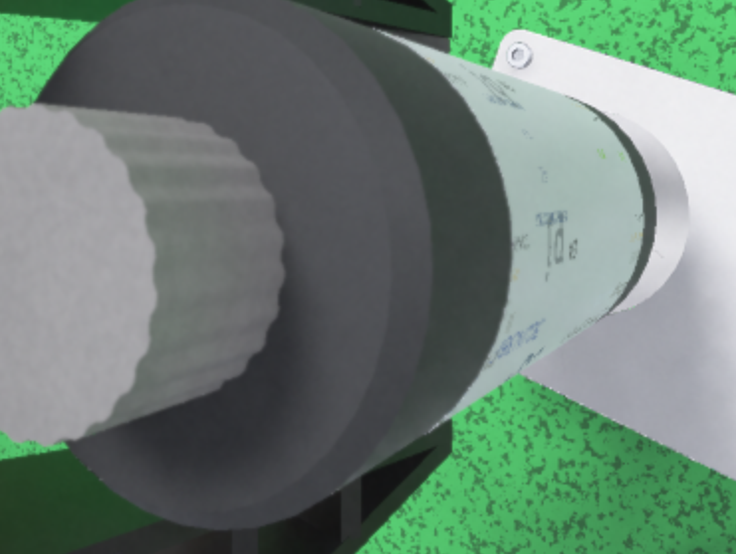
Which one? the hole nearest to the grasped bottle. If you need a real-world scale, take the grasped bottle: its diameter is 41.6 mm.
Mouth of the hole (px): (582,213)
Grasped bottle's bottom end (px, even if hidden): (537,213)
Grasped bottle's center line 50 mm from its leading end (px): (404,229)
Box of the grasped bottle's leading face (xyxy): [439, 105, 646, 321]
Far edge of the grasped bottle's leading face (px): (440,226)
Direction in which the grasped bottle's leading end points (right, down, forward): [0.41, 0.00, 0.91]
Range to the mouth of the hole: 17.0 cm
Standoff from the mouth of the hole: 29.7 mm
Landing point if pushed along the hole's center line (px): (581,208)
